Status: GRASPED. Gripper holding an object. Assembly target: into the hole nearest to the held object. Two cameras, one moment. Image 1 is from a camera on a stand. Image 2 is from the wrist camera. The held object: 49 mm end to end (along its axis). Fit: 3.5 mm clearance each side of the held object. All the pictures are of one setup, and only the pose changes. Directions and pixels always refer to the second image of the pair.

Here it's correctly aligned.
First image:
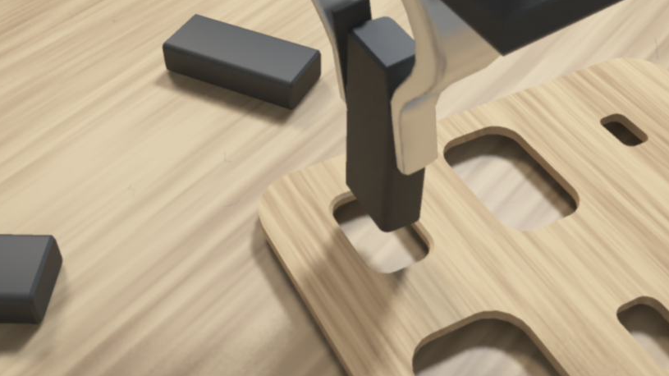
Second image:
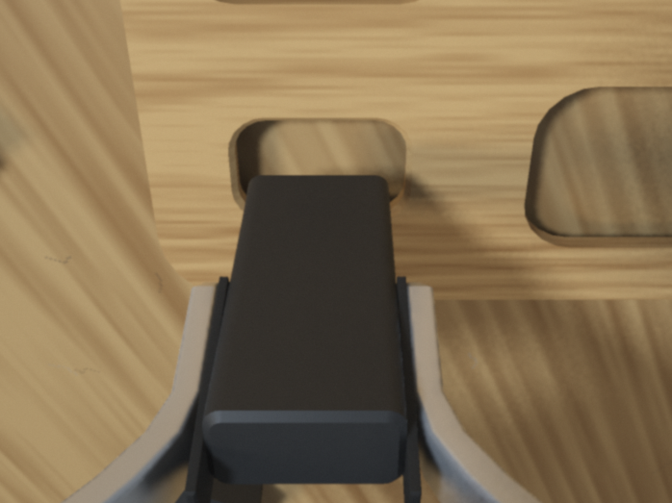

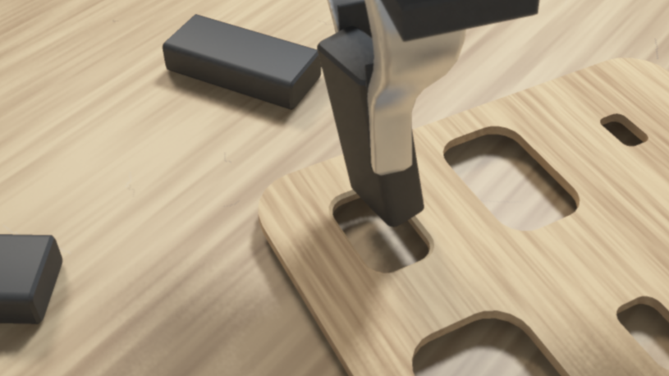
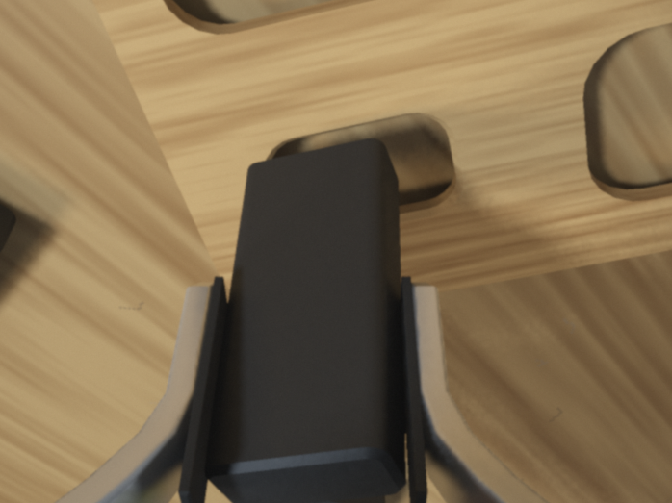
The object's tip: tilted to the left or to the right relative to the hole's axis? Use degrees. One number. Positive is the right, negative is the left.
+2
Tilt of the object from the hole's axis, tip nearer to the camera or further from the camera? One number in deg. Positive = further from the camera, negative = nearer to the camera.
-10
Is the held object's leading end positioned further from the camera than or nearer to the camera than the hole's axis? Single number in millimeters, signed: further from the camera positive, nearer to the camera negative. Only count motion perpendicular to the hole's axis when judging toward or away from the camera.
-4
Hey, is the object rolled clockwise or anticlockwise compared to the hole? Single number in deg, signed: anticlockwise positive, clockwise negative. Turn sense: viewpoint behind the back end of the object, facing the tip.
+4
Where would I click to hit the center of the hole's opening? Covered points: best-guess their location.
(364, 178)
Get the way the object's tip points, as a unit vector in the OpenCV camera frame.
[0.02, -0.74, 0.67]

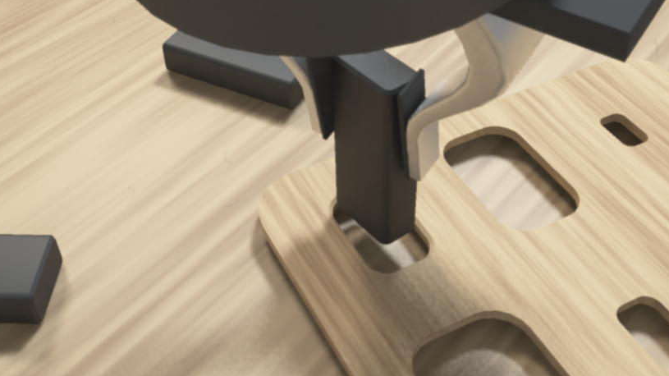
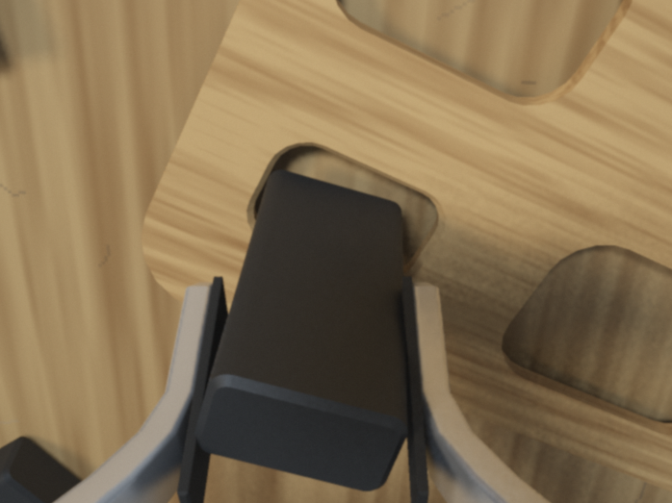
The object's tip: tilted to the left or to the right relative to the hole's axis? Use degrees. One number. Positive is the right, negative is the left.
+3
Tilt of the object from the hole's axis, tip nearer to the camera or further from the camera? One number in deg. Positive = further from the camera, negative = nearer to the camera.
+1
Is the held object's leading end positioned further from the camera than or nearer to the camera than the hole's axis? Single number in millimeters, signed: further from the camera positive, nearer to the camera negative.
-1
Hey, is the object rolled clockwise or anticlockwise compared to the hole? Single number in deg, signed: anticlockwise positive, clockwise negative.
+10
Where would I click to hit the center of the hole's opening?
(346, 219)
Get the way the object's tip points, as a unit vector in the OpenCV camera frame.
[0.04, -0.48, 0.88]

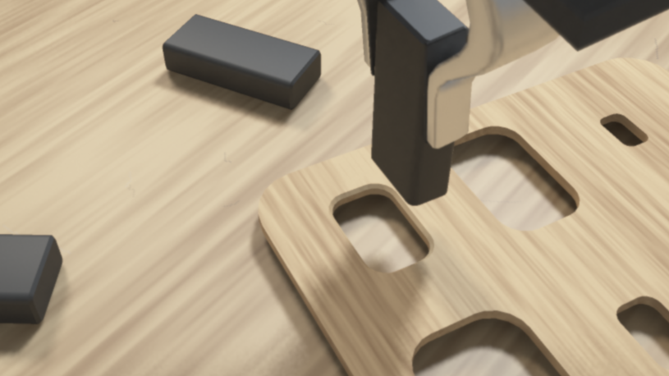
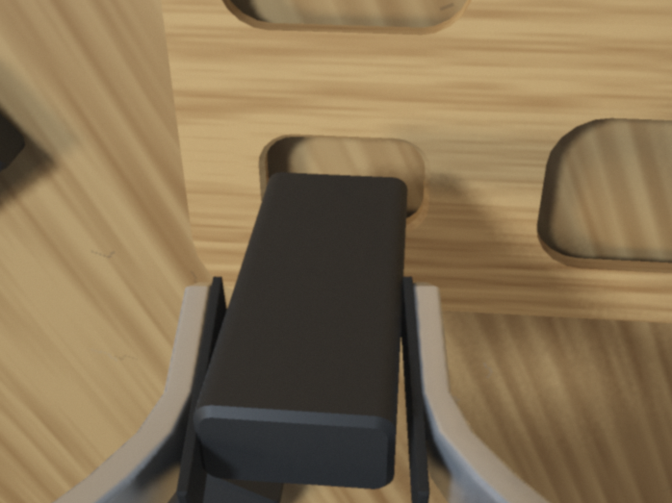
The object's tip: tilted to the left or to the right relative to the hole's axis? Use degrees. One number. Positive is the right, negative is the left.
0
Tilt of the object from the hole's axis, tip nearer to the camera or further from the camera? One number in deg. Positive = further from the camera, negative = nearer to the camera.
0
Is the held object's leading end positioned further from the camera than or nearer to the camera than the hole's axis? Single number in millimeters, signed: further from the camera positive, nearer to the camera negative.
-7
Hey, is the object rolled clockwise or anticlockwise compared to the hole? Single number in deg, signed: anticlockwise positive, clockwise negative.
0
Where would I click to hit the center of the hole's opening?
(344, 186)
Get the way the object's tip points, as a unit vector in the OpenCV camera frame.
[0.09, -0.55, 0.83]
